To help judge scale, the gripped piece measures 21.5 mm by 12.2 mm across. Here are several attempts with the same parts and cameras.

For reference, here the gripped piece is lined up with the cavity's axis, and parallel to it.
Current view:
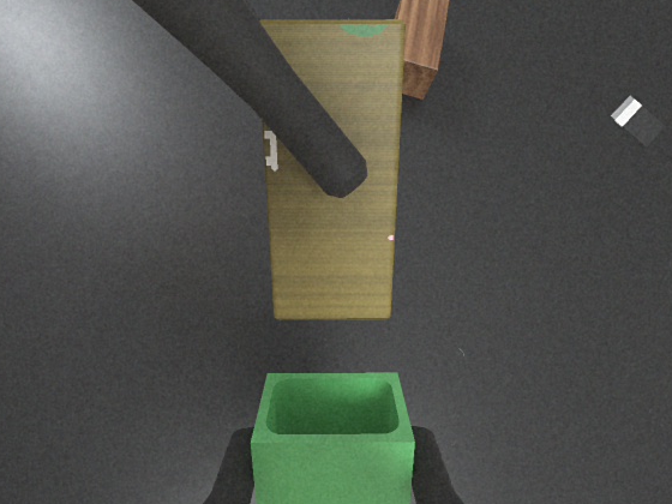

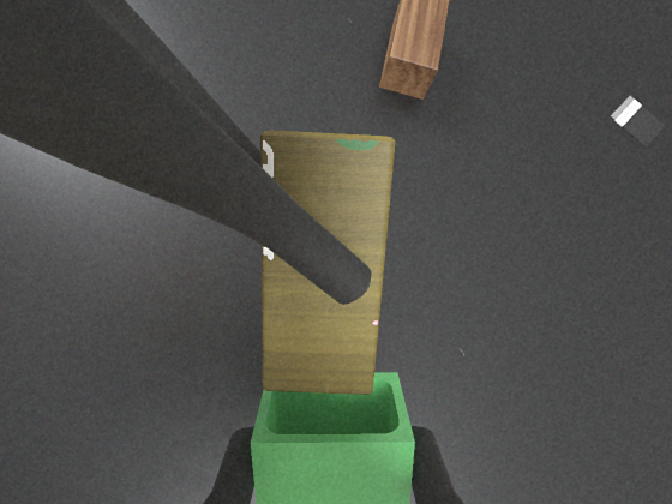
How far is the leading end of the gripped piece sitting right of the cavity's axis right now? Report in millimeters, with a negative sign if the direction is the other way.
-2.9
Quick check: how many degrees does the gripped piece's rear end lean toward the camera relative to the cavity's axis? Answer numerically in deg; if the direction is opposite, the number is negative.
-2
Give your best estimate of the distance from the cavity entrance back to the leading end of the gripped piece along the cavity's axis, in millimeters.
7.6 mm

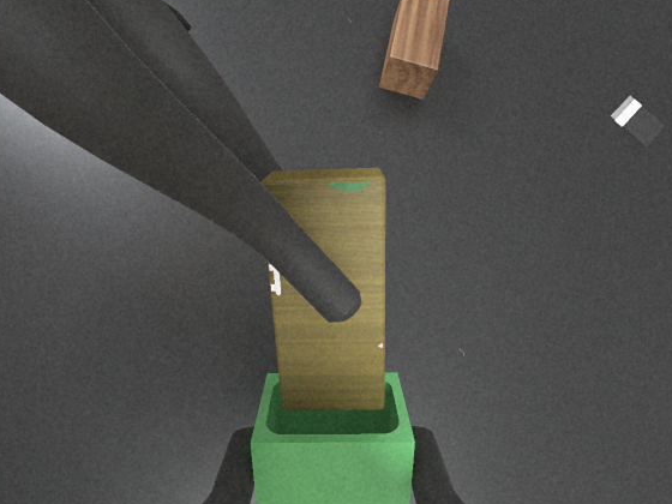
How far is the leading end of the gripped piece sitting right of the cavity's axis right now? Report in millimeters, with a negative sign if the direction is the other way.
0.4
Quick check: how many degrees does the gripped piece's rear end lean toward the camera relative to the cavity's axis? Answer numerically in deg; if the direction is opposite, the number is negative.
0
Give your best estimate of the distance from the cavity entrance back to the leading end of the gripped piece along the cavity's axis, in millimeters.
0.6 mm

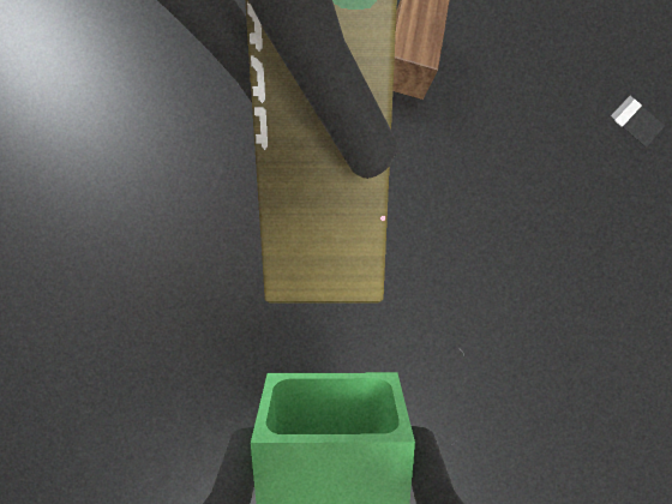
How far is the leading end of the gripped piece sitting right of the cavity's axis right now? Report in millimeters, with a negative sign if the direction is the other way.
-1.4
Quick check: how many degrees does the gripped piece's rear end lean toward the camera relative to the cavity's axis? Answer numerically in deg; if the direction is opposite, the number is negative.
0
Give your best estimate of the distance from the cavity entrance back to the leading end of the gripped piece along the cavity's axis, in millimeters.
26.7 mm

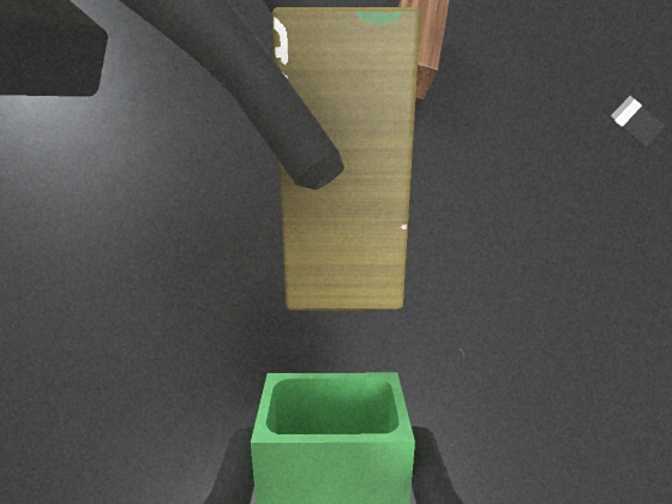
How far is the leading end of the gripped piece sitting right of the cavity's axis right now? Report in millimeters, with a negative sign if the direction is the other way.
2.3
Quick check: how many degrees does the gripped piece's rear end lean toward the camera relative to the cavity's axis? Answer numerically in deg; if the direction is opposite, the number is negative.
0
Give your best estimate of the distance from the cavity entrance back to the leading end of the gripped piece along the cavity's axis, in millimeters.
25.0 mm

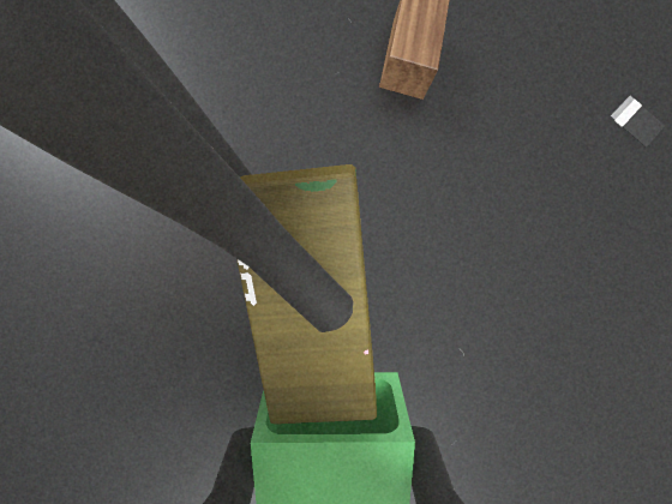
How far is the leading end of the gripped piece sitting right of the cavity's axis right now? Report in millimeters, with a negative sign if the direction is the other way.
-1.6
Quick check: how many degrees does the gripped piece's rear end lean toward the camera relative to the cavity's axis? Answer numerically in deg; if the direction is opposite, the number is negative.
0
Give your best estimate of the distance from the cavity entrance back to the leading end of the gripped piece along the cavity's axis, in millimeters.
1.3 mm

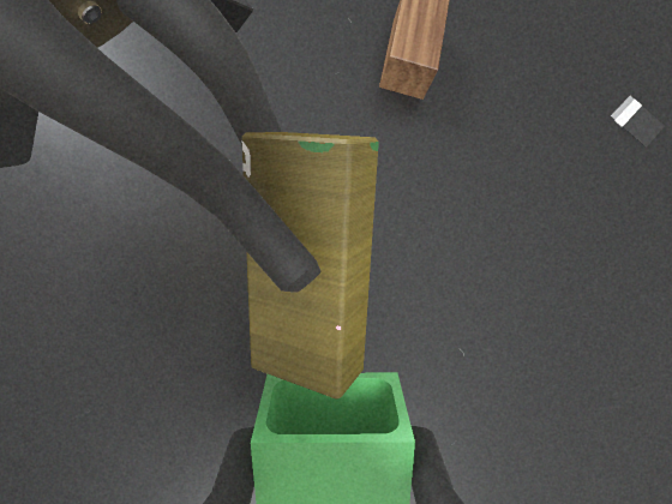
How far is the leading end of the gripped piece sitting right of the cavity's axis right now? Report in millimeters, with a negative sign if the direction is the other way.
-5.3
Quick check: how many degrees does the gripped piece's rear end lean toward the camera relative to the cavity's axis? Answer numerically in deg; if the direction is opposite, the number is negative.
-1
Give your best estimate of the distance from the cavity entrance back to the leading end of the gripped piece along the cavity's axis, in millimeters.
7.2 mm

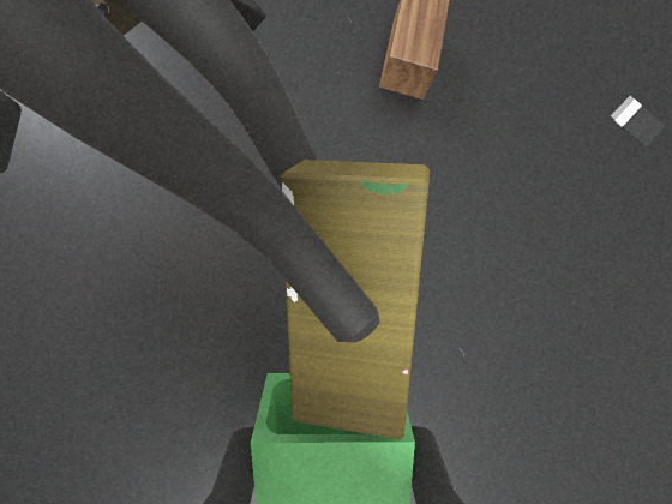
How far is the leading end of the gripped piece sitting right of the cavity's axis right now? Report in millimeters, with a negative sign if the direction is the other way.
3.9
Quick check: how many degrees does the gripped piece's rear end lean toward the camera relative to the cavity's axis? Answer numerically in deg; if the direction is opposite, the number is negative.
3
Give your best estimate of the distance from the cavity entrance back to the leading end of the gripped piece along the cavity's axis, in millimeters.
2.9 mm
